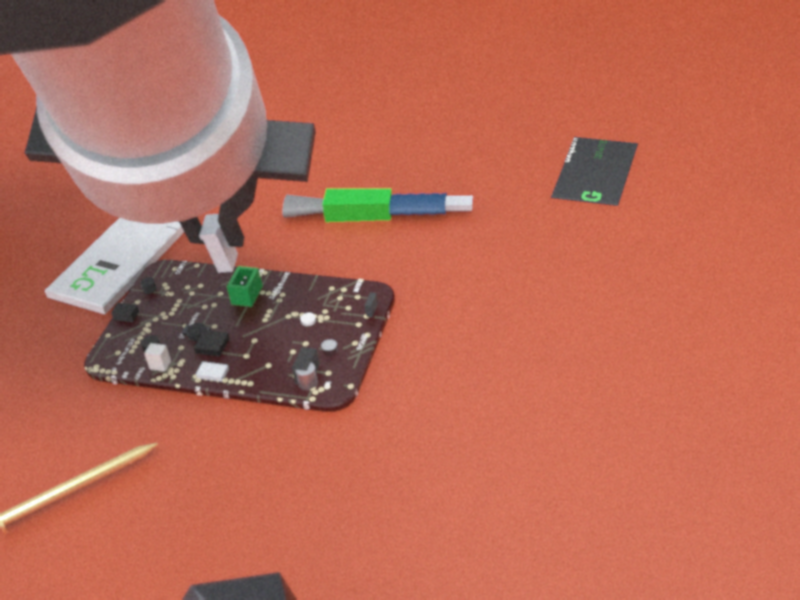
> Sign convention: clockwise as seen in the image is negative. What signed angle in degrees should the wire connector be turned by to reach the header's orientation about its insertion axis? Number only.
-8
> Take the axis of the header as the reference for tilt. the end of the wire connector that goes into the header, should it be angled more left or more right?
left
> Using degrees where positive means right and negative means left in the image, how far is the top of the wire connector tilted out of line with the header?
-8°
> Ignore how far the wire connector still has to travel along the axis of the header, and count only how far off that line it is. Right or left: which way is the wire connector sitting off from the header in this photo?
left
